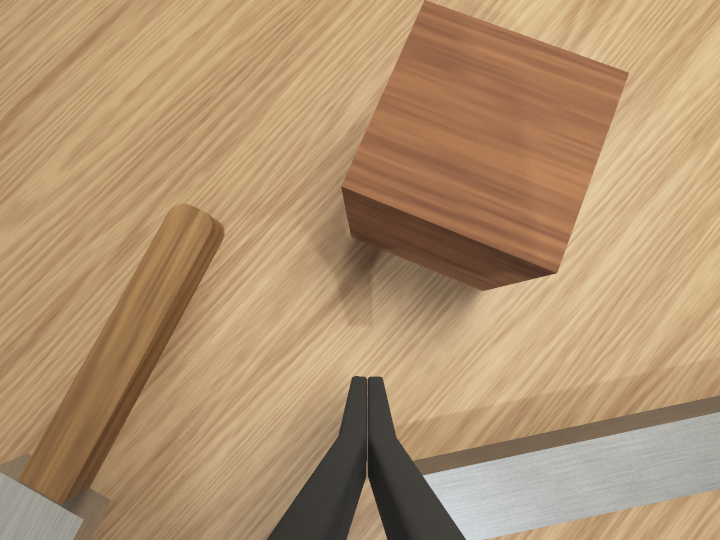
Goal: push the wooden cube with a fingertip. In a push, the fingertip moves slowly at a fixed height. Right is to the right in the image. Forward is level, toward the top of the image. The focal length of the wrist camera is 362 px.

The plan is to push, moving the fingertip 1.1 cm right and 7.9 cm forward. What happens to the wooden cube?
It slides, and turns clockwise by about 40° (seen from above).

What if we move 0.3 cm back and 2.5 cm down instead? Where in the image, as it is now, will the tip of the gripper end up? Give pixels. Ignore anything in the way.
(367, 389)

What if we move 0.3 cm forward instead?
(367, 383)

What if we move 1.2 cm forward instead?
(367, 353)

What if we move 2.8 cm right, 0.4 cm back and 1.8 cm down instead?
(448, 396)

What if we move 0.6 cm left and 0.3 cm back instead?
(347, 405)
